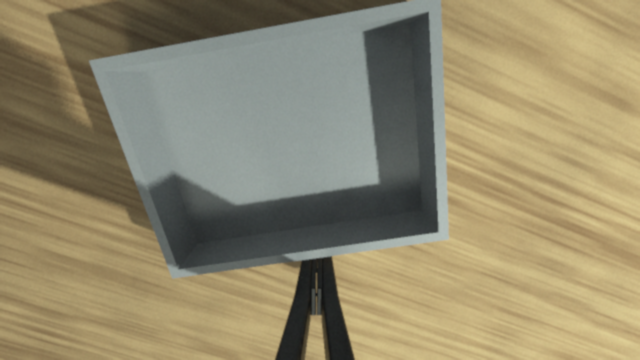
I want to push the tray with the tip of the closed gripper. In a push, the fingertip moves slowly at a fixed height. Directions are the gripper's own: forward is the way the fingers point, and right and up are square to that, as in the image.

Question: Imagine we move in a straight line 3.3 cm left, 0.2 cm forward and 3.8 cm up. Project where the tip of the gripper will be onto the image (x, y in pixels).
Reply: [247, 193]

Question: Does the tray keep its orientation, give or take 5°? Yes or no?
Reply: No

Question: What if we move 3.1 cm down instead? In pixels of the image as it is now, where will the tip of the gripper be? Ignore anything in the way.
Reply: [316, 313]
